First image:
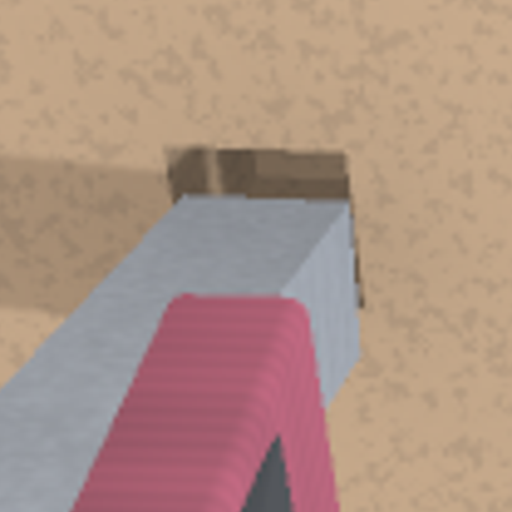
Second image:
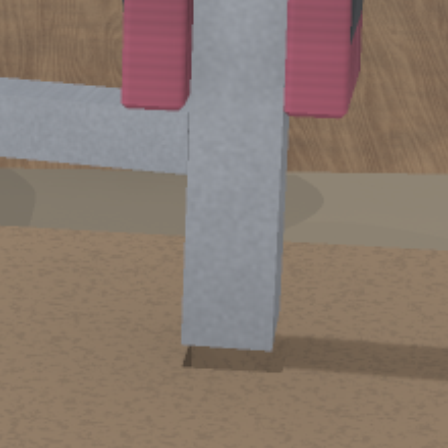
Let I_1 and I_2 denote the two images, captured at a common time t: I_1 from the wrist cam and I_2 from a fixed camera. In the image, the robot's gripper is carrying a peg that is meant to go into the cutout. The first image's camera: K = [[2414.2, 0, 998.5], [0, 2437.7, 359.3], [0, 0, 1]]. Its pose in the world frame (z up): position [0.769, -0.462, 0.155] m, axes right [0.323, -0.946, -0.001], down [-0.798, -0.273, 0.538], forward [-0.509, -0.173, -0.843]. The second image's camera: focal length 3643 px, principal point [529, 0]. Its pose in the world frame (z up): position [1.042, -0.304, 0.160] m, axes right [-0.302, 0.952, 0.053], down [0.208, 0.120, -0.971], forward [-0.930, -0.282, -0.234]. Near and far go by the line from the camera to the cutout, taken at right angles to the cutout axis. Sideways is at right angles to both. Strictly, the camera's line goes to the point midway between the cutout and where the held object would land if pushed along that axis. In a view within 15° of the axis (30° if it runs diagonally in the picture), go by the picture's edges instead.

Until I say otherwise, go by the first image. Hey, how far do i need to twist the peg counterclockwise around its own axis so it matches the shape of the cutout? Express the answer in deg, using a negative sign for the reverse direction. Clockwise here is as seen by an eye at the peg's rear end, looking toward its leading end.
0

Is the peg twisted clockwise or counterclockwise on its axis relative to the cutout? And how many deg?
0 degrees

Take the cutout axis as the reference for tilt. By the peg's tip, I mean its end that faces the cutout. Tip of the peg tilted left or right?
Right

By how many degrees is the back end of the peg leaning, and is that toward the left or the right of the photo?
5°, toward the left.

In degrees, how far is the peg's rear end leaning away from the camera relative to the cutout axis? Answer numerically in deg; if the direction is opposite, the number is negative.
-7

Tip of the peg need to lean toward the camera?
Yes

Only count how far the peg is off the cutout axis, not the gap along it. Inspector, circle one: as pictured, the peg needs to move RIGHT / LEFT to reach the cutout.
Left

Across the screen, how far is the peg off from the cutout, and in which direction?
1.7 mm to the right

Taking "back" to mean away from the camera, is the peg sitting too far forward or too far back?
too far back

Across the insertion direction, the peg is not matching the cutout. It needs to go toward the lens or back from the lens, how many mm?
Toward the lens, 1.2 mm.
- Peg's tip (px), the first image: [273, 276]
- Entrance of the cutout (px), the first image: [265, 229]
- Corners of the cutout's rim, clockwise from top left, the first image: [162, 146], [345, 152], [364, 309], [188, 303]
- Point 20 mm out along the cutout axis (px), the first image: [171, 412]
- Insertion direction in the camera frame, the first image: [0.00, -0.54, 0.84]
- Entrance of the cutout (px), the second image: [236, 353]
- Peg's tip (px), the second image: [230, 326]
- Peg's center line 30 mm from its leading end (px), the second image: [241, 79]
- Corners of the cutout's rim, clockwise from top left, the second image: [192, 334], [289, 340], [281, 372], [181, 367]
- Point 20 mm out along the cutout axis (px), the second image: [242, 179]
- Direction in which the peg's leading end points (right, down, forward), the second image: [-0.07, 0.92, 0.38]
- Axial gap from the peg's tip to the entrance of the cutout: 2.4 mm
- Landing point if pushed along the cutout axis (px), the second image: [230, 347]
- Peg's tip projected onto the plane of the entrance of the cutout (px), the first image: [283, 255]

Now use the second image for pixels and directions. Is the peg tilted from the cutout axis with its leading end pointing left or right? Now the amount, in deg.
0 degrees

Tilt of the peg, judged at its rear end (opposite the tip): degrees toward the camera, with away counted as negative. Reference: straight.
9°

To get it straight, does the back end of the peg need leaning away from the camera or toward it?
Away from the camera

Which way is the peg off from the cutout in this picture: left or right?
left

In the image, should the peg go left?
No
